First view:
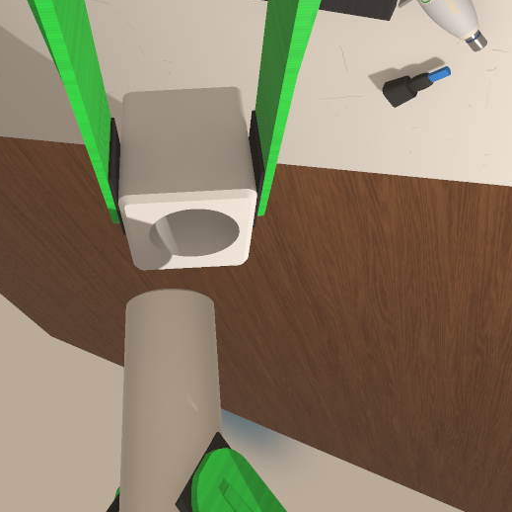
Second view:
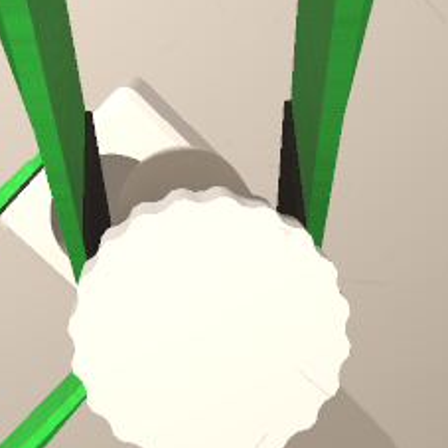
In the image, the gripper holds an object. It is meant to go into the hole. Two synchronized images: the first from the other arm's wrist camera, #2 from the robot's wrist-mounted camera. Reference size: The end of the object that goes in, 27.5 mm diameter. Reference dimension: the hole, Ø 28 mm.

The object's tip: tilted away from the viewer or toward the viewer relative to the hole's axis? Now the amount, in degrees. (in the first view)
toward, 2°
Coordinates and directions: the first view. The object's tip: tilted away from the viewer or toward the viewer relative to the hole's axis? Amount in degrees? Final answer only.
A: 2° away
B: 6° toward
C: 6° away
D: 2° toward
D
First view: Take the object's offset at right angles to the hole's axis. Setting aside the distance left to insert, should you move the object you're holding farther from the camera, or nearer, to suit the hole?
Nearer
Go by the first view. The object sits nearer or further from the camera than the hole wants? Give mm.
Further, 14.5 mm.
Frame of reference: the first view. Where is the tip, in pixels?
(170, 304)
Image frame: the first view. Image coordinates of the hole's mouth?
(194, 234)
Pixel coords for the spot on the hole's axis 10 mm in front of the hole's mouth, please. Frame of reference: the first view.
(196, 263)
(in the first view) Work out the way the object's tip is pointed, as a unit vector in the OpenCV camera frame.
[-0.04, -0.85, 0.53]
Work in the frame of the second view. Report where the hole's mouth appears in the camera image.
(111, 216)
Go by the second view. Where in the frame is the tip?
(183, 211)
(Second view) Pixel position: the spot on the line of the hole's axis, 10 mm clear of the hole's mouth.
(108, 225)
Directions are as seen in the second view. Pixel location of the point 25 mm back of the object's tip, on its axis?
(188, 235)
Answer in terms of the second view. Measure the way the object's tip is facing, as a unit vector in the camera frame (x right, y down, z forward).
[-0.04, -0.27, 0.96]
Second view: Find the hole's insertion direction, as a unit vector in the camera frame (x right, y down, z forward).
[0.00, -0.29, 0.96]
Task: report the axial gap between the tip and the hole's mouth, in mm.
16.3 mm
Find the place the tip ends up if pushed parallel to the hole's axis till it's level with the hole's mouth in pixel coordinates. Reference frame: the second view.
(183, 197)
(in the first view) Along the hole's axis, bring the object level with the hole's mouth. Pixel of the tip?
(169, 258)
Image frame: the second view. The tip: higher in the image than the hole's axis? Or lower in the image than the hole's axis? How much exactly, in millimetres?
higher, 4.3 mm
